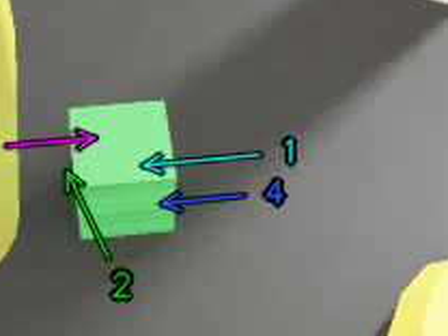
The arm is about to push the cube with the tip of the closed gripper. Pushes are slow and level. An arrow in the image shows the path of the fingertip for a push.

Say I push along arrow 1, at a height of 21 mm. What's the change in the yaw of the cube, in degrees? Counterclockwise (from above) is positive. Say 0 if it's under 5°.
0
